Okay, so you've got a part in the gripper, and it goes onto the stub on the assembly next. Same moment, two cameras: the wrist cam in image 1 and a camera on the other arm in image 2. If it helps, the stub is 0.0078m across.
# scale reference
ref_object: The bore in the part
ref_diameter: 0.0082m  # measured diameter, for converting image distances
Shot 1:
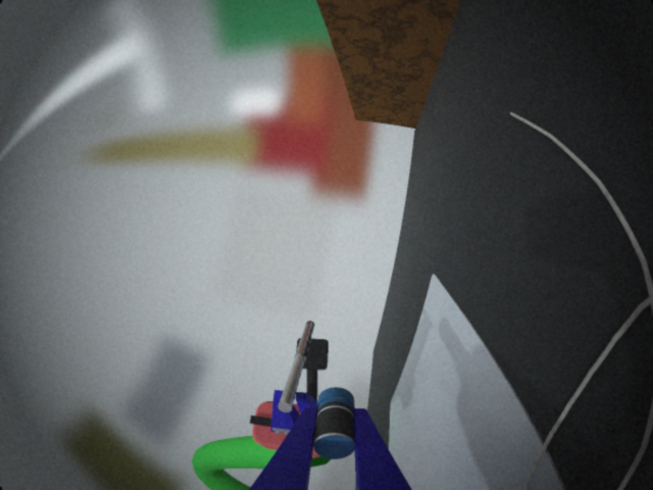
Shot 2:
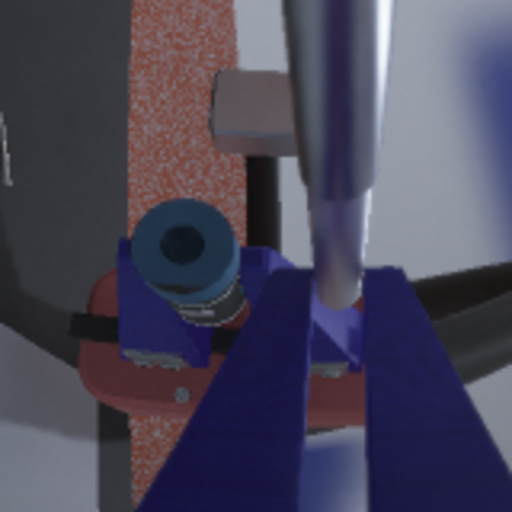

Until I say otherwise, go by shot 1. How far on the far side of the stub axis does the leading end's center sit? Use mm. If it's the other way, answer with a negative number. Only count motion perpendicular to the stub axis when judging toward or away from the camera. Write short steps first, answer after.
Shot 1: leading end at (335, 400), stub at (284, 407)
Shot 2: leading end at (182, 244), stub at (337, 289)
Let g be the gap along the axis, d the offset away from shot 1's camera, and s the offset to the right in shot 1
s ≈ 26.7 mm
In shot 1 it looks -11.1 mm out along the axis: 0.68 g + 0.73 d - 0.1 s = -11.1
In shot 2 it looks -7.6 mm out along the axis: 0.24 g + 0.96 d + 0.14 s = -7.6
Solving: g = 0.4 mm, d = -11.9 mm
Final answer: -11.9
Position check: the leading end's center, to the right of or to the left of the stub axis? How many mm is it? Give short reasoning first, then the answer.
Leading end at (335, 400), stub at (284, 407)
Gap along the axis ≈ 0.2 mm
Pushed straight on, it lands at (335, 400)
Its miss has a component of 49.2 px right
Scale that way ≈ 1.84 px/mm
Offset = 49.2 / 1.84 = 26.7 mm
Final answer: 26.7 mm right
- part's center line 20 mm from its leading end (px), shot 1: (335, 425)
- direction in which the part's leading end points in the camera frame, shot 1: [0.05, -0.07, 1.00]
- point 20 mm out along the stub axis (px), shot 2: (337, 312)
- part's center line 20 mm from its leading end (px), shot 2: (198, 272)
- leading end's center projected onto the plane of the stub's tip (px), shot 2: (182, 244)
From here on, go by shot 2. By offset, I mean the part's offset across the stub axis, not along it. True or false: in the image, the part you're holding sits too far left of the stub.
True
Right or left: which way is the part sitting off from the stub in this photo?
left
